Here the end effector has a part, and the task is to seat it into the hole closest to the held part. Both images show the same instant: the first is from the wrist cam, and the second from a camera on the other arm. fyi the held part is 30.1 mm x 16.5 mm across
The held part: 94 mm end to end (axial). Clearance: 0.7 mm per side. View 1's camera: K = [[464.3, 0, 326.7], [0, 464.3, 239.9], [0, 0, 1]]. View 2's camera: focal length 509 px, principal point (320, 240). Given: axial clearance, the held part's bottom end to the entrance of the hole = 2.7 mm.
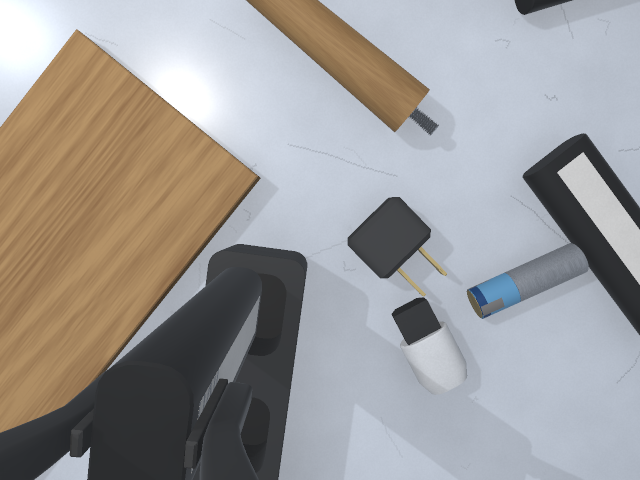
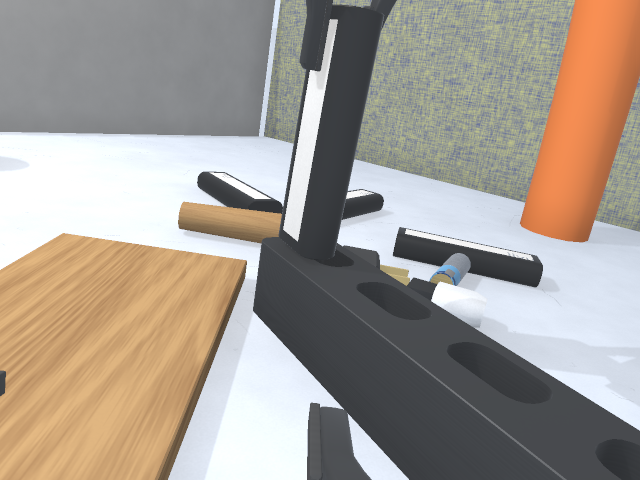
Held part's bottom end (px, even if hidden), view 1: (237, 306)
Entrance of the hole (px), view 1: (260, 314)
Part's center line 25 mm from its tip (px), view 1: (223, 326)
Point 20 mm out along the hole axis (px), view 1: (252, 328)
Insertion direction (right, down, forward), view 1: [-0.02, -0.06, 1.00]
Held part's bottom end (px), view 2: (305, 245)
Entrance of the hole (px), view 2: (324, 253)
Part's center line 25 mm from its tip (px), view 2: (315, 189)
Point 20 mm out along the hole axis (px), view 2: (331, 208)
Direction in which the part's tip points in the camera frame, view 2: [-0.18, 0.93, 0.33]
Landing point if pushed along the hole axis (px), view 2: (304, 251)
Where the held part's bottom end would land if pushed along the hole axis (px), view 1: (238, 305)
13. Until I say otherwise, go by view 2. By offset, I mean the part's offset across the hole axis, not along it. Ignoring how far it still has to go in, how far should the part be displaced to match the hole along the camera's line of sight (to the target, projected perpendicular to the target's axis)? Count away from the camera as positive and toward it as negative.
+2.6 mm
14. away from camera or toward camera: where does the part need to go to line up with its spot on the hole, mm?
away from camera, 2.6 mm
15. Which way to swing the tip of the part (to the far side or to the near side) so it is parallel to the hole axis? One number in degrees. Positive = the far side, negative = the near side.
-2
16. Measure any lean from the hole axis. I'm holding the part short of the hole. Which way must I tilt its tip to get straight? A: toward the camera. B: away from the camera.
A
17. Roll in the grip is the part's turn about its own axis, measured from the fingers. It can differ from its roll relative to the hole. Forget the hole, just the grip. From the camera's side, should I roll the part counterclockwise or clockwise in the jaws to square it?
counterclockwise
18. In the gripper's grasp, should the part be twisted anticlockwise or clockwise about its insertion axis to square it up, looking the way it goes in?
Anticlockwise
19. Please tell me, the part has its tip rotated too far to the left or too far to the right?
Too far to the left.
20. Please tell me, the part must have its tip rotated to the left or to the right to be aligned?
To the right.
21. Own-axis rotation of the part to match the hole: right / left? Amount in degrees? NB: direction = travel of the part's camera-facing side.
0 degrees
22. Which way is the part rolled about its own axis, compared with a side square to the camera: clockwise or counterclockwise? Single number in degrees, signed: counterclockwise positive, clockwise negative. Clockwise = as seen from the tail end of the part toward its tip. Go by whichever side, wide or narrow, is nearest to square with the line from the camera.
+33
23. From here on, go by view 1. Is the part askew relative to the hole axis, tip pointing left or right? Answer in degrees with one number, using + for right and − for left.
0
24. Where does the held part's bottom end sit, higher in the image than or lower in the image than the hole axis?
Higher
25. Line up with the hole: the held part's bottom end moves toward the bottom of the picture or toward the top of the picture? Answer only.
Down
